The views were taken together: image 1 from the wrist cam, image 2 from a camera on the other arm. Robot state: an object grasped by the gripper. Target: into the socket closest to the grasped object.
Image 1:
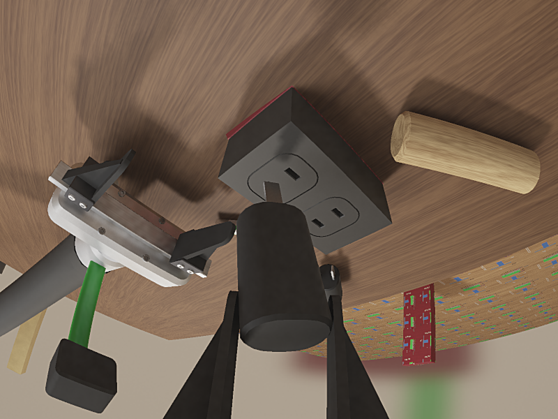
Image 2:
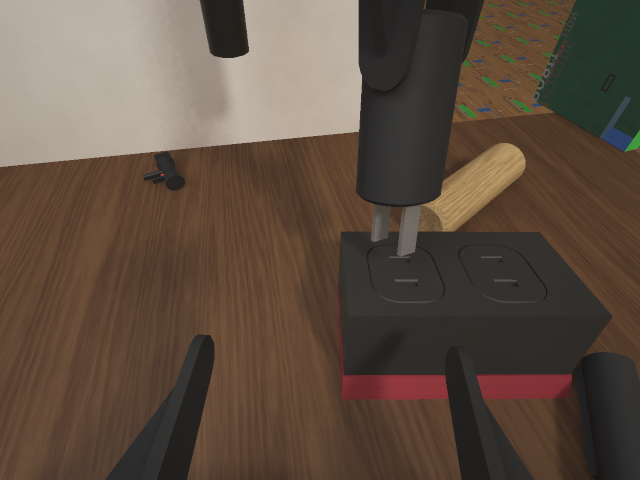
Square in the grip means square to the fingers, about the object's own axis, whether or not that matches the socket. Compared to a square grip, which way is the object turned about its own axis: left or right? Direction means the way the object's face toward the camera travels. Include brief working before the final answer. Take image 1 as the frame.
Across its tip, its midline runs from [260, 194] to [274, 196]
Square in the fingers, that would run from [260, 195] to [274, 194]
So it's rolled about 14° right
So: right
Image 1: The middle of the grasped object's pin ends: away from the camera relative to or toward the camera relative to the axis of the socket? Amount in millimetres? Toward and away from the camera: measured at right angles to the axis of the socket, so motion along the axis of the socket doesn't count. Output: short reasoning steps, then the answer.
Image 1: tip at [267, 195], socket at [282, 181]
Image 2: tip at [392, 247], socket at [403, 270]
Let g be the gap along the axis, d the offset away from image 1's camera, and s the offset to the right in image 1
s ≈ -6.0 mm
In image 1 it looks 6.4 mm out along the axis: 0.68 g + 0.73 d + 0.02 s = 6.4
In image 2 it looks 6.9 mm out along the axis: 0.77 g - 0.31 d + 0.56 s = 6.9
Solving: g = 12.3 mm, d = -2.5 mm
So: 2.5 mm toward
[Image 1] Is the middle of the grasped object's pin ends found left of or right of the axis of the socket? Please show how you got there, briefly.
Tip at [267, 195], socket at [282, 181]
Gap along the axis ≈ 12.3 mm
Pushed straight in, it lands at [269, 175]
Its miss has a component of 13.2 px left
Scale that way ≈ 2.21 px/mm
Offset = 13.2 / 2.21 = 6.0 mm
So: left
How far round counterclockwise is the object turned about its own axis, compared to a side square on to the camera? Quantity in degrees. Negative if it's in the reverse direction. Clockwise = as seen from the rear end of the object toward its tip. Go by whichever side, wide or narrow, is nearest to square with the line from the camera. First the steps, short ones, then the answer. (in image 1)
Across its tip, its midline runs from [260, 194] to [274, 196]
Square to the camera, that would run from [260, 196] to [274, 194]
So it's rolled about 19° clockwise
So: -19
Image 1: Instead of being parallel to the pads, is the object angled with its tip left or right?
left
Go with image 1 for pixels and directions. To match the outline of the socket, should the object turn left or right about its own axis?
right
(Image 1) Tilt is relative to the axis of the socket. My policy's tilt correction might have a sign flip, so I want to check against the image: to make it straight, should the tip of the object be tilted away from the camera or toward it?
The tip should be tilted toward the camera.
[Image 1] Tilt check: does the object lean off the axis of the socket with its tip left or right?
left
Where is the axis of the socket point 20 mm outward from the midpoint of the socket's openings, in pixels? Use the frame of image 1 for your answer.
[280, 214]
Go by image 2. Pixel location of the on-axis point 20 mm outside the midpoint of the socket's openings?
[412, 224]
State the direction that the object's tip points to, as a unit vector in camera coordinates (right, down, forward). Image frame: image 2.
[-0.02, 0.91, 0.41]
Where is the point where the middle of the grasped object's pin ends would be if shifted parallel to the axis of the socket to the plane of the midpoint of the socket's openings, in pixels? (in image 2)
[387, 274]
